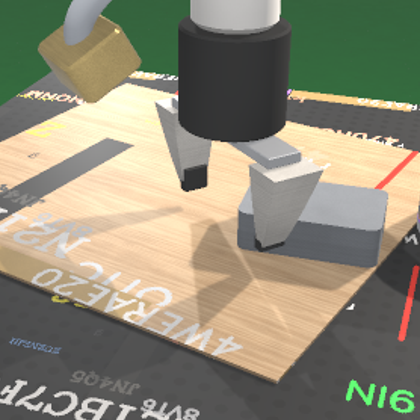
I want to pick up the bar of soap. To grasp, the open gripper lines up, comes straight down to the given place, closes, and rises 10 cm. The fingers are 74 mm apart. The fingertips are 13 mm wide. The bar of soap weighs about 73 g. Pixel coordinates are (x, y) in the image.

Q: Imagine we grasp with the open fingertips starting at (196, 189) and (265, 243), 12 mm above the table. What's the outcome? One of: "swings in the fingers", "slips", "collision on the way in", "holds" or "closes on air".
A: slips
